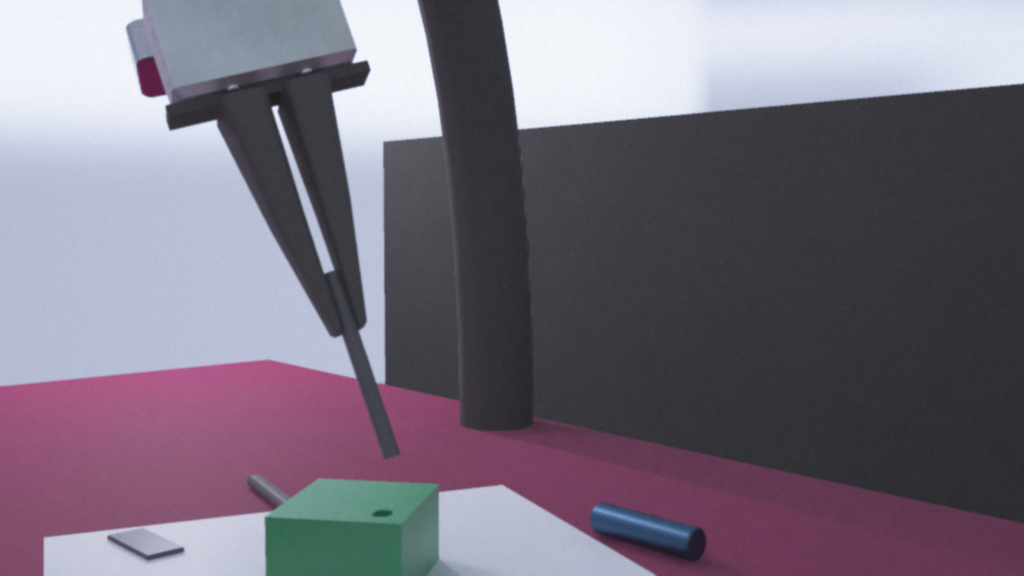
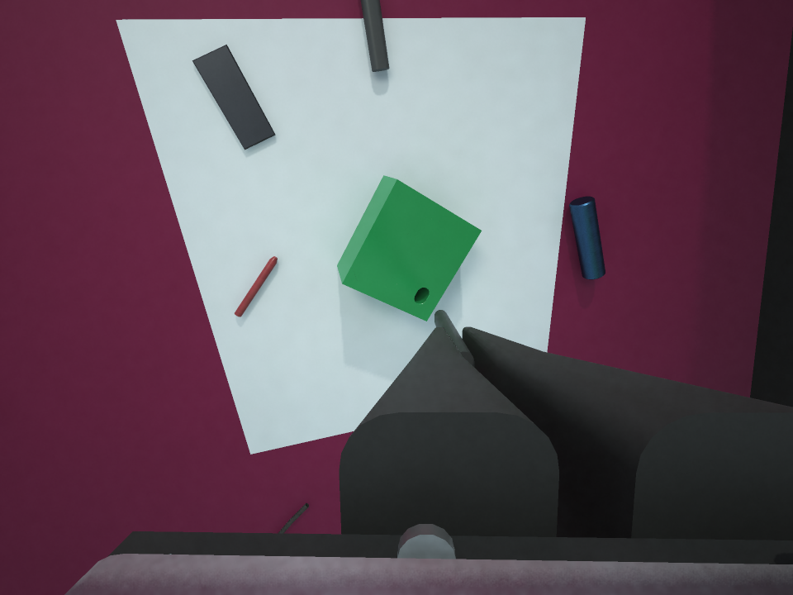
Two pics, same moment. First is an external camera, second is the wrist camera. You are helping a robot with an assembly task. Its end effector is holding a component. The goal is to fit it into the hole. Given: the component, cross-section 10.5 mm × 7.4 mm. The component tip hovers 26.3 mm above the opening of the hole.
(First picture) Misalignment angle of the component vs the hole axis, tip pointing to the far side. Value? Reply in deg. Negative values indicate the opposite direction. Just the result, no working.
-12
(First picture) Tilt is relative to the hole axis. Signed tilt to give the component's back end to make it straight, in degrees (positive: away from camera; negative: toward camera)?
-12°
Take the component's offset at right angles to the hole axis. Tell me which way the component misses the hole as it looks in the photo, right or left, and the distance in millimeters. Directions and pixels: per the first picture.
Right, 4 millimeters
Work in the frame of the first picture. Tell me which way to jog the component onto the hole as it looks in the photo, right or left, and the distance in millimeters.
Left, 4 millimeters
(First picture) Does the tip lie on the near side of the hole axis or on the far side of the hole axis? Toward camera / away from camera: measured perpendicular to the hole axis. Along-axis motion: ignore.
Near side
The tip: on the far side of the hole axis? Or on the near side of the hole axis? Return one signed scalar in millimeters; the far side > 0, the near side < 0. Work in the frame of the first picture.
-3
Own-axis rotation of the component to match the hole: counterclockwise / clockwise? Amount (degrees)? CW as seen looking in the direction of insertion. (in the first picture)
29° clockwise
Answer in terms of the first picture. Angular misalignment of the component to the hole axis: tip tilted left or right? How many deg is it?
18° right
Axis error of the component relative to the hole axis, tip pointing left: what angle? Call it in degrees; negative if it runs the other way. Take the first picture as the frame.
-18
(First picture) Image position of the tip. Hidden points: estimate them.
(392, 457)
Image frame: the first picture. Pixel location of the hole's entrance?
(382, 513)
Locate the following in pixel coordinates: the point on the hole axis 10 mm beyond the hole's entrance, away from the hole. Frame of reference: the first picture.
(382, 491)
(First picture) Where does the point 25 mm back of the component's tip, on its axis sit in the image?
(374, 404)
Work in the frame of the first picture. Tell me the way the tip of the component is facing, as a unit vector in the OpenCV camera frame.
[0.33, 0.94, -0.09]
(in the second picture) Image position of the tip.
(440, 318)
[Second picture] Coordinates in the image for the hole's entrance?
(421, 295)
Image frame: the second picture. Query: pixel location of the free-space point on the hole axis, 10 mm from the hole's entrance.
(426, 301)
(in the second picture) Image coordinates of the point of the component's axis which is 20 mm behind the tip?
(444, 325)
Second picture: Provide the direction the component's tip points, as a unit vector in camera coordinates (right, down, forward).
[0.03, -0.13, 0.99]
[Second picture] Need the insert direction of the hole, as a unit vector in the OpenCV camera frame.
[-0.23, -0.37, 0.90]
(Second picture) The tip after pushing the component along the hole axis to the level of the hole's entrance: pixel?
(426, 301)
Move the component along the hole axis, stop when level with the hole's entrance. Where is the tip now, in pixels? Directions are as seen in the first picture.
(392, 515)
